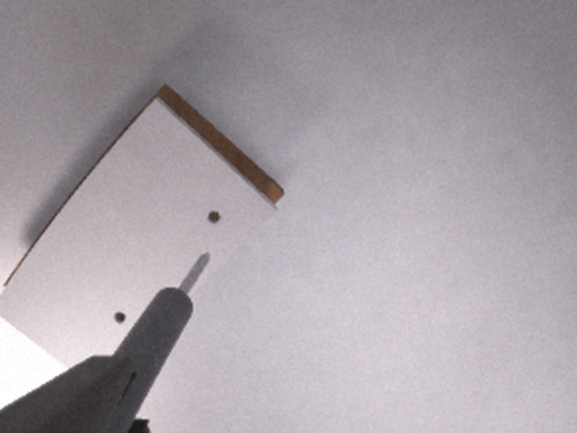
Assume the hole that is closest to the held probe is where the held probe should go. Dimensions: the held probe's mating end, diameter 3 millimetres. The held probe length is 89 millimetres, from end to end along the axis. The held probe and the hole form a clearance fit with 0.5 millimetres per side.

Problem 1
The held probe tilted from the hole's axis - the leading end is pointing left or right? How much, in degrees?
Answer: 10° right
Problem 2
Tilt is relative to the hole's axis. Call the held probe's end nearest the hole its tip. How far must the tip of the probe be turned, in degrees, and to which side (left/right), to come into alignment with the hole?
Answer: 10 degrees, left
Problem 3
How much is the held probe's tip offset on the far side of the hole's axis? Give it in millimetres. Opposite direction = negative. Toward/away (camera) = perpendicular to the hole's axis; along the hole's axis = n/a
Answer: -1
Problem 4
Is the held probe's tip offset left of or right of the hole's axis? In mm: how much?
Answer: 1 mm right
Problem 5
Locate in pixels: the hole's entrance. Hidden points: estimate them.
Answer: [214, 217]
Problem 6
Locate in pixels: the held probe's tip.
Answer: [208, 253]
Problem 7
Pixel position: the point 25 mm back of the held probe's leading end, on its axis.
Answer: [184, 289]
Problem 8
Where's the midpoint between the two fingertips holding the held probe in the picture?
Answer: [122, 396]
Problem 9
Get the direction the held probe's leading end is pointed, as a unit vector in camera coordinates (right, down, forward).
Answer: [0.08, -0.49, 0.87]
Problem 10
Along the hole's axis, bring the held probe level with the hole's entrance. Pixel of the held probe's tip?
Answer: [216, 216]
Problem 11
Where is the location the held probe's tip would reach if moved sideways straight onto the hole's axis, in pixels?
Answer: [206, 254]
